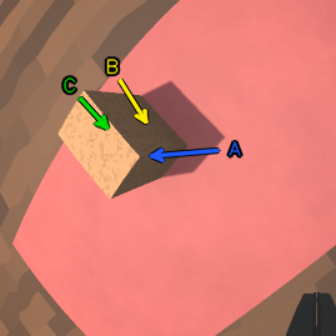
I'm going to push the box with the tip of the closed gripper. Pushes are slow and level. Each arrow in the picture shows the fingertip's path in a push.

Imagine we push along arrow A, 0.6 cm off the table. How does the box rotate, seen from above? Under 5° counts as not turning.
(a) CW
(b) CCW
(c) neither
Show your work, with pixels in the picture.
The push goes from [217, 150] to [152, 156].
In the picture, it goes mostly left.
The center of mass is at [126, 139]. Projected to the push's height, it's at [147, 136].
The push's line passes below the center of mass.
Pushing left, below the center of mass, turns it clockwise.
Answer: a
